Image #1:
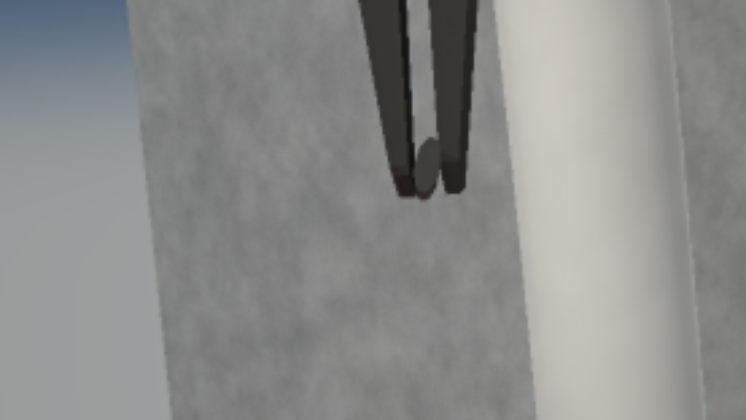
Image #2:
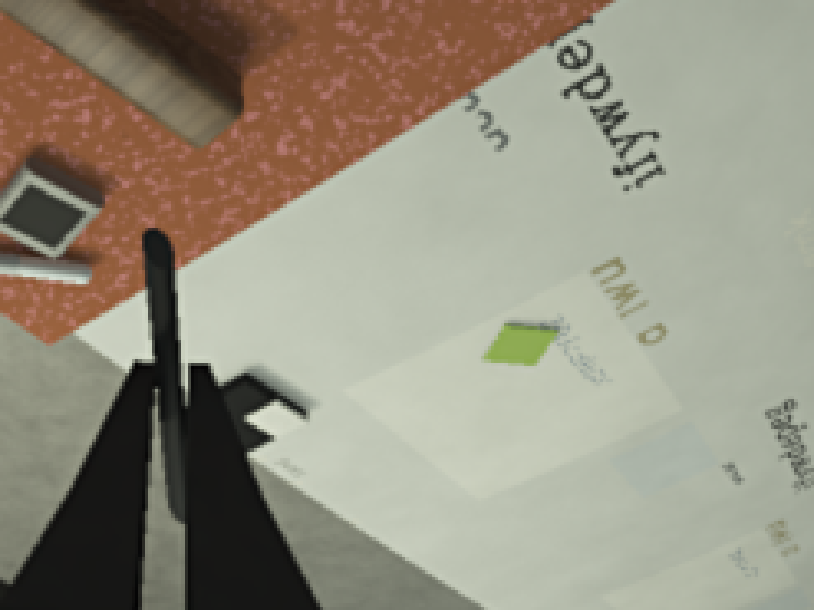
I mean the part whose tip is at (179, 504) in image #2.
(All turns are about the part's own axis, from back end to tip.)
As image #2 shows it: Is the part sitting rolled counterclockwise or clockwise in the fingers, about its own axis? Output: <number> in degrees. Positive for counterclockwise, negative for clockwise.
+15.6
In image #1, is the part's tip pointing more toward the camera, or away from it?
toward
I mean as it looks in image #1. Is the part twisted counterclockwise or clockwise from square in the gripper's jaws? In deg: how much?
clockwise, 15.6°
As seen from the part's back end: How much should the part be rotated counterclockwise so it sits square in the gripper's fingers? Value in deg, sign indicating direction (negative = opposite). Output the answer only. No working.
-15.6
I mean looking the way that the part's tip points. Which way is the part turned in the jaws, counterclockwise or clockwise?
counterclockwise
